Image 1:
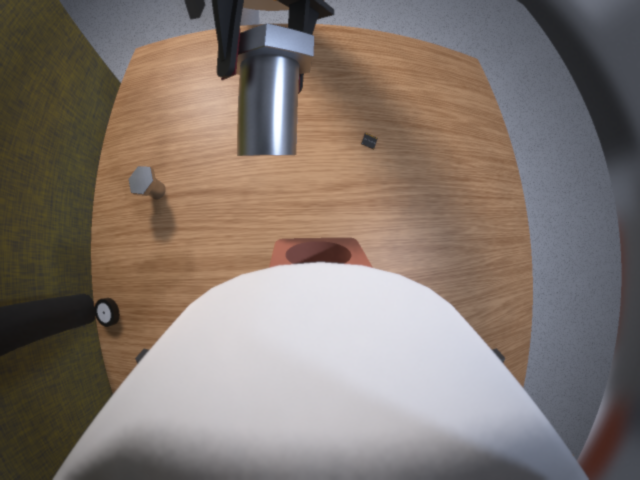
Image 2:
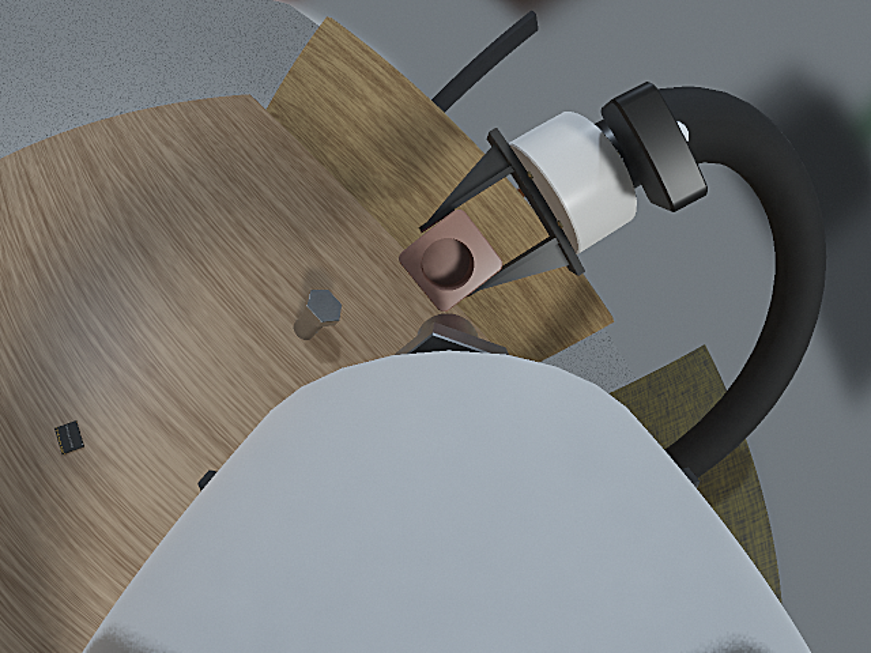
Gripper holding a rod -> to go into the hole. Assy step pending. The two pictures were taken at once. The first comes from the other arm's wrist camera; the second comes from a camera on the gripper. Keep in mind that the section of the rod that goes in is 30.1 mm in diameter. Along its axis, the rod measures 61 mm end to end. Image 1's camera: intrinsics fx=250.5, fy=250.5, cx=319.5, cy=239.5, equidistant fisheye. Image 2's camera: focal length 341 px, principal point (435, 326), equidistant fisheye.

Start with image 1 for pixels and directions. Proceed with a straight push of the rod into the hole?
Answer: No. Swing the rod's back end 3° to the near side, pivoting on its tip. Move the rod 23.8 mm right and 24.0 mm to the near side. Then push it straight in.
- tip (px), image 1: (266, 155)
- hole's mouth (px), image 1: (318, 253)
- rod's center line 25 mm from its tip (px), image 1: (267, 107)
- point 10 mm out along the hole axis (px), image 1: (318, 233)
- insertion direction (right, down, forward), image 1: [-0.01, 0.93, 0.37]
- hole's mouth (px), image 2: (447, 264)
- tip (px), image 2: (447, 344)
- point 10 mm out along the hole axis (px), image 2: (448, 266)
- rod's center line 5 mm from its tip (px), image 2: (447, 348)
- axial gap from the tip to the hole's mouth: 43.9 mm
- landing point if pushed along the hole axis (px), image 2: (443, 321)
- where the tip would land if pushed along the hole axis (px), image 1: (270, 236)
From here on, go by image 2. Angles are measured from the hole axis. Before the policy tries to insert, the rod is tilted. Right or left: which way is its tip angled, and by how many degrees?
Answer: Right, 3 degrees
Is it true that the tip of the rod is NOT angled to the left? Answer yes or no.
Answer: yes
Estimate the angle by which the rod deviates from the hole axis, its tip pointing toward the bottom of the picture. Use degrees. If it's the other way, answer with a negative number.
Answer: -1
